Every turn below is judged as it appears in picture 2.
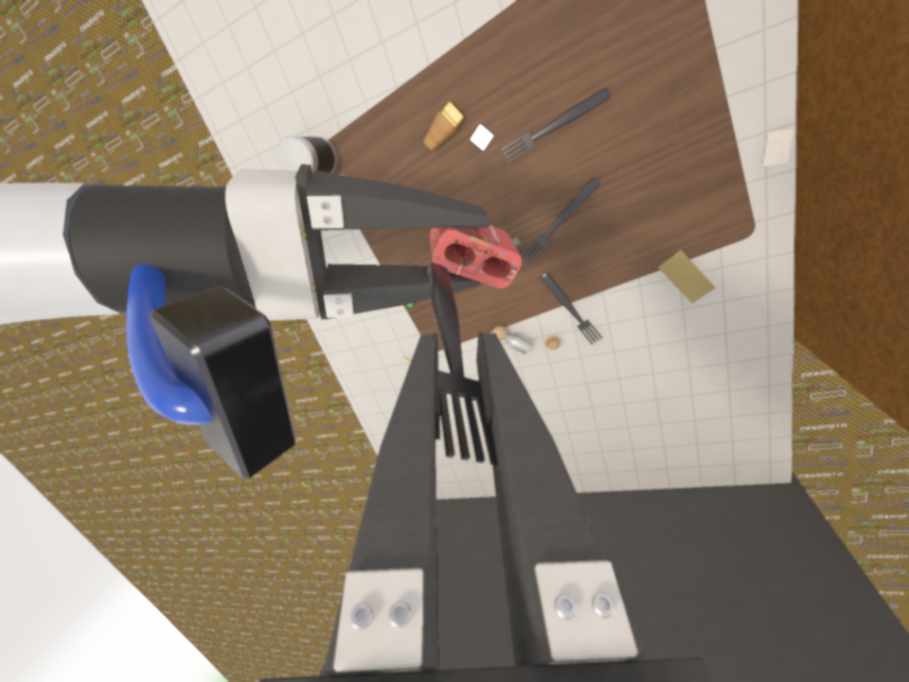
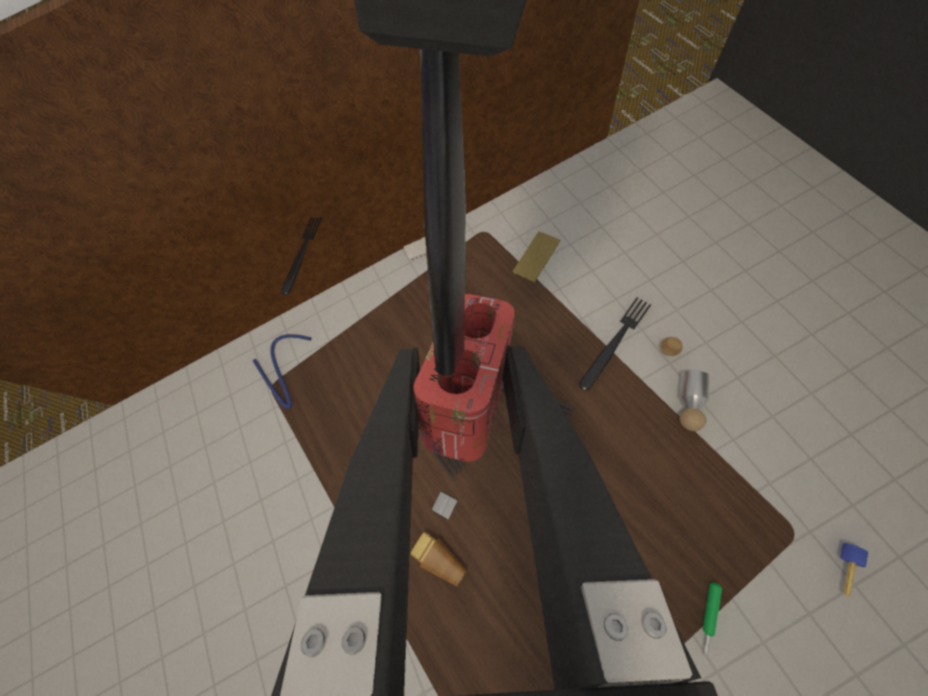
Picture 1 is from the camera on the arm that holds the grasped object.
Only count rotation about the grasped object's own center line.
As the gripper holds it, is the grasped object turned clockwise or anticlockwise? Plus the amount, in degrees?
25° clockwise
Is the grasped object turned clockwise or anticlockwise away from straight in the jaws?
Clockwise
